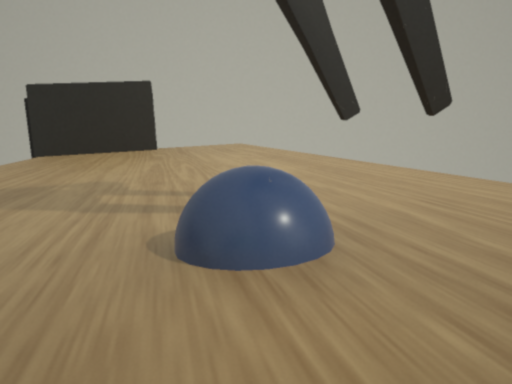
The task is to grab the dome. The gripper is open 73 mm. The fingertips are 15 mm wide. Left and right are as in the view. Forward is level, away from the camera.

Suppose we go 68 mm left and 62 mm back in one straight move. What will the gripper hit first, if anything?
Nothing
